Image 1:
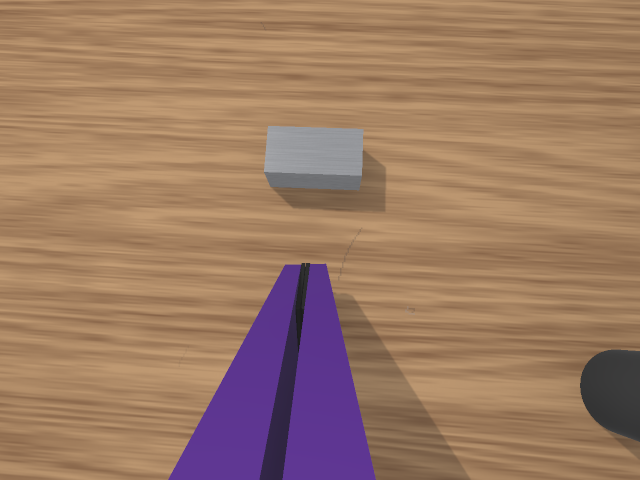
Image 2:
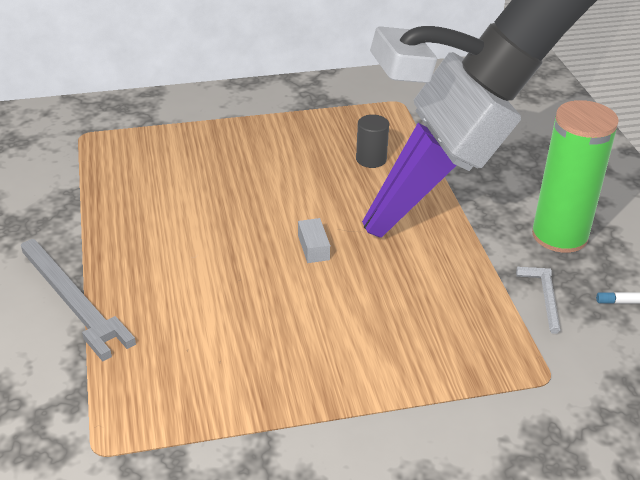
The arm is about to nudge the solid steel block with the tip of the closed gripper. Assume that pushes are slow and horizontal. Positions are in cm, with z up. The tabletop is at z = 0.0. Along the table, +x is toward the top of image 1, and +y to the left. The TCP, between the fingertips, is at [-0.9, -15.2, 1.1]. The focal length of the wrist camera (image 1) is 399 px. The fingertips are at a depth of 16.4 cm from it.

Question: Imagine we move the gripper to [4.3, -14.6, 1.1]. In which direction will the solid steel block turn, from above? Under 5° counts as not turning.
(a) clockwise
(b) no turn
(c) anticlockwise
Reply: a

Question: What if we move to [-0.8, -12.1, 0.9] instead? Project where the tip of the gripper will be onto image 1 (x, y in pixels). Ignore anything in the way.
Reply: [232, 278]

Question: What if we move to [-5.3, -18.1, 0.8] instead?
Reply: [379, 392]
